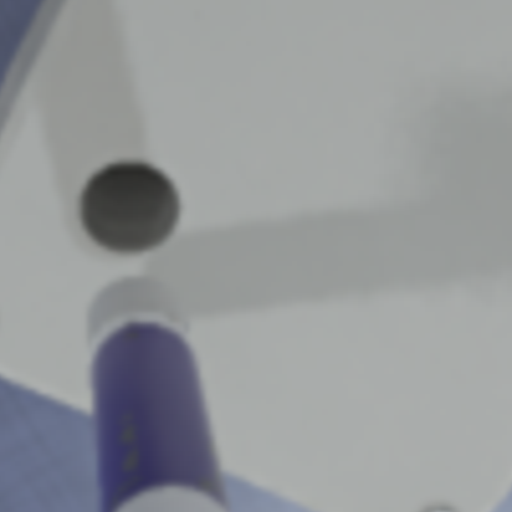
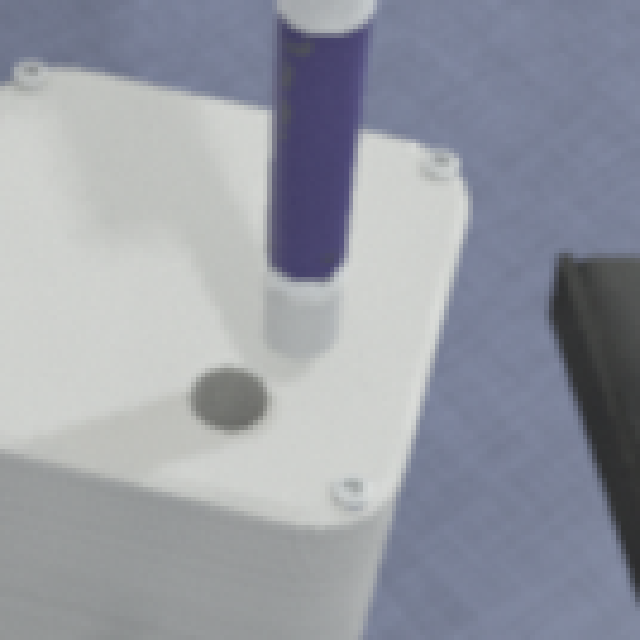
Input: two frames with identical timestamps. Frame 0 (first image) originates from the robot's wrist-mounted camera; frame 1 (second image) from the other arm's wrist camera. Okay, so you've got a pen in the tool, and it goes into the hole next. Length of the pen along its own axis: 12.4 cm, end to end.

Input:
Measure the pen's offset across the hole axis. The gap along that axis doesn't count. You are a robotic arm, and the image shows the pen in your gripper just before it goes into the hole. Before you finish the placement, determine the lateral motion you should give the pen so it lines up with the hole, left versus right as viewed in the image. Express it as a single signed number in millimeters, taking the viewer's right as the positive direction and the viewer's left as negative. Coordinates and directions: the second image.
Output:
-7.8 mm

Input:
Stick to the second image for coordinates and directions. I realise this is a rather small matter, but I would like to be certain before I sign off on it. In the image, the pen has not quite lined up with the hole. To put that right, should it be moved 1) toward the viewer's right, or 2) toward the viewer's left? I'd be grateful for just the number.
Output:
2

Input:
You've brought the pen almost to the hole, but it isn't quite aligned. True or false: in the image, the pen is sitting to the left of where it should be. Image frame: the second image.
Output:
False

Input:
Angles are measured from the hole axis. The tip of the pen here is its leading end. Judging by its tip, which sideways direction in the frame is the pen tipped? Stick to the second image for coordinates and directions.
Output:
Right

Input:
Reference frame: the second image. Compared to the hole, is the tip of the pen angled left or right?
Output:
Right.

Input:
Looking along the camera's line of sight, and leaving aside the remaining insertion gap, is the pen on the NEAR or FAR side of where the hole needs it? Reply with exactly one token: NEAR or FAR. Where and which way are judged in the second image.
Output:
FAR

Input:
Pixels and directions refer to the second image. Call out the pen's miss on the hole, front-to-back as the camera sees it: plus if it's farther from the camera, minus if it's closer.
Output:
+3.2 mm

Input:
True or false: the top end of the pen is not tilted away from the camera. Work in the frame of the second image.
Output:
False
